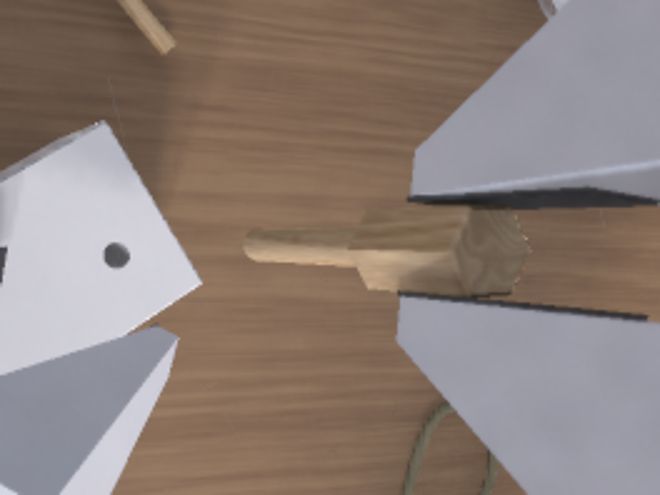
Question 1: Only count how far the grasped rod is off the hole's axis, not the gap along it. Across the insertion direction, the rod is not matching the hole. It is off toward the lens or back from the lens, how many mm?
Back from the lens, 2.6 mm.
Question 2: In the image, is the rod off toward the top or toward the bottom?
Top
